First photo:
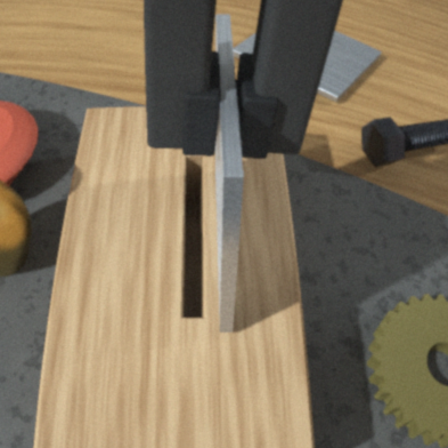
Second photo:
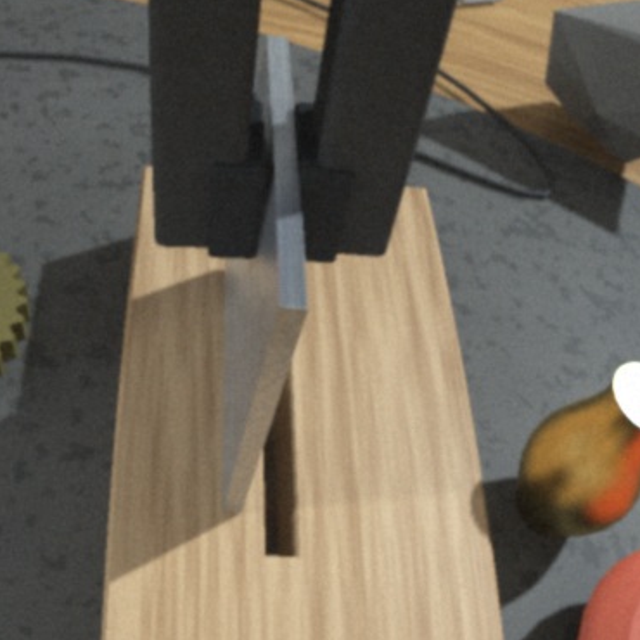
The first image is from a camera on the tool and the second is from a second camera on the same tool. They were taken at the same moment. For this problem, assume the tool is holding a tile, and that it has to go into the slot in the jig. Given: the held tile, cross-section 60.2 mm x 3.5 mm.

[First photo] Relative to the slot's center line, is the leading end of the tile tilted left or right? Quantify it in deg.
Right, 3 deg
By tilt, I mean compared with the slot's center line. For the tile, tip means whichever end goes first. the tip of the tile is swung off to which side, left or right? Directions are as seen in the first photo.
right
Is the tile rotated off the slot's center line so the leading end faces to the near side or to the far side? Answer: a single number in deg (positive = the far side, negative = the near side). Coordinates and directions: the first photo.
-1
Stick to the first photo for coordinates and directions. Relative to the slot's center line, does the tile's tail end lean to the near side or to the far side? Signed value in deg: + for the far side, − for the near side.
+1
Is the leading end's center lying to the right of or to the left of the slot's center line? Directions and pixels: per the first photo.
Right
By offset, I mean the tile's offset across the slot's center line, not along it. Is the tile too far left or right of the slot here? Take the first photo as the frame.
right
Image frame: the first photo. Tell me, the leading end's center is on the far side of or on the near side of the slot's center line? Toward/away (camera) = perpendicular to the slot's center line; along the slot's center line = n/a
Near side
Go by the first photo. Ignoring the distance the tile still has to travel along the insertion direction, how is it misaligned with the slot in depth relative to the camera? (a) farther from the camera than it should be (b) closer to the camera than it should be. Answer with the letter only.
b
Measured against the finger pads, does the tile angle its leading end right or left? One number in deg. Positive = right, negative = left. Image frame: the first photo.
+4
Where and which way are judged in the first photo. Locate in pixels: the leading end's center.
x=223, y=242
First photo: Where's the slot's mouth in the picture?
x=193, y=226
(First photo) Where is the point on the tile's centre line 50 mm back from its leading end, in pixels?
x=226, y=110
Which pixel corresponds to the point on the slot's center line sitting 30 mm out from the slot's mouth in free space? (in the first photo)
x=195, y=156
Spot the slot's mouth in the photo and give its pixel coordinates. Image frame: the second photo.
x=276, y=407
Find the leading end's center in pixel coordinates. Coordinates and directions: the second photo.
x=232, y=374
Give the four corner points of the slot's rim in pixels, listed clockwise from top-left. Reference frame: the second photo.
x=259, y=287, x=285, y=289, x=297, y=555, x=265, y=554
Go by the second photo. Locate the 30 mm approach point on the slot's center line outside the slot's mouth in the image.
x=299, y=309
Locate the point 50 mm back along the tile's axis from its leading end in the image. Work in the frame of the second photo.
x=273, y=189
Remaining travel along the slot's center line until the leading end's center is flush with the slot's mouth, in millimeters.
1 mm
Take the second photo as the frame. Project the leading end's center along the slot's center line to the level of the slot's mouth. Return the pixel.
x=231, y=377
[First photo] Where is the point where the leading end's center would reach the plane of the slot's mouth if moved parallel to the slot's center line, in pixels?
x=223, y=244
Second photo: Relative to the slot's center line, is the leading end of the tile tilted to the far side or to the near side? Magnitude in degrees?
Far side, 1 deg
